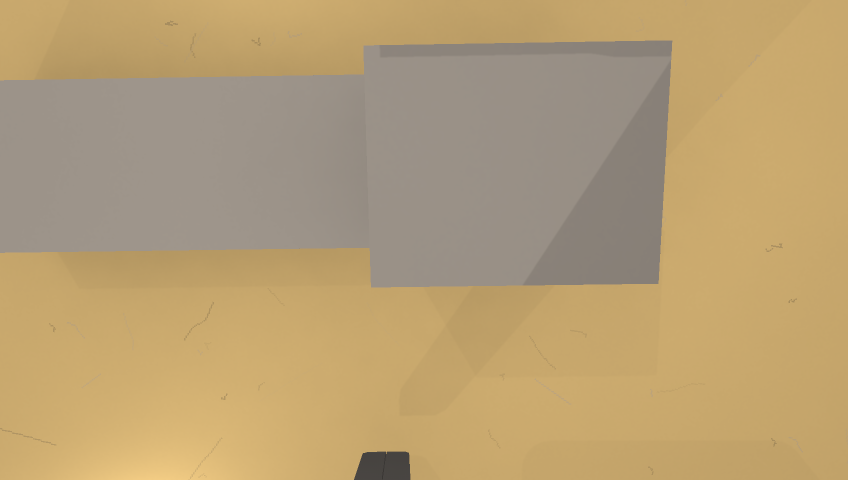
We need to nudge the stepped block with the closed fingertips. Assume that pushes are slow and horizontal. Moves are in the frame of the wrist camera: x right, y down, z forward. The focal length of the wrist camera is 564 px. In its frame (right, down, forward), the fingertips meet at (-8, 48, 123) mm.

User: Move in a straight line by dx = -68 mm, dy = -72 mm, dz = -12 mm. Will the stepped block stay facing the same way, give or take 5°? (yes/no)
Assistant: no
